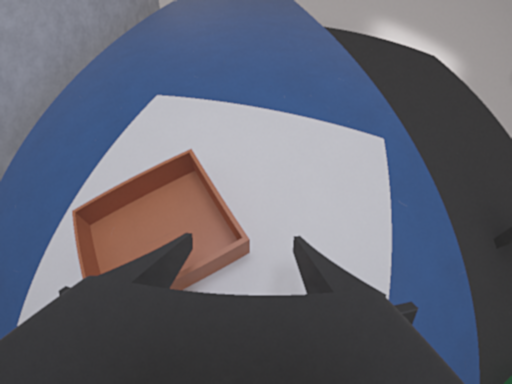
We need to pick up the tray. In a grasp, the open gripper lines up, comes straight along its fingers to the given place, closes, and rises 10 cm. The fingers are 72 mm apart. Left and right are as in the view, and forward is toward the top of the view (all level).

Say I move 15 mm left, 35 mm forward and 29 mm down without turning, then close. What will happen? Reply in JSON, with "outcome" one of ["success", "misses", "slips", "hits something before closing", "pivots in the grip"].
{"outcome": "success"}

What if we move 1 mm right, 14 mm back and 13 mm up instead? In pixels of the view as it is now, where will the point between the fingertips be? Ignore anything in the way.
(242, 256)

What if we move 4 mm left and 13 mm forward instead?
(237, 226)

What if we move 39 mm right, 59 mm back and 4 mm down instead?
(300, 325)

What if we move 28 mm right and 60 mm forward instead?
(278, 175)
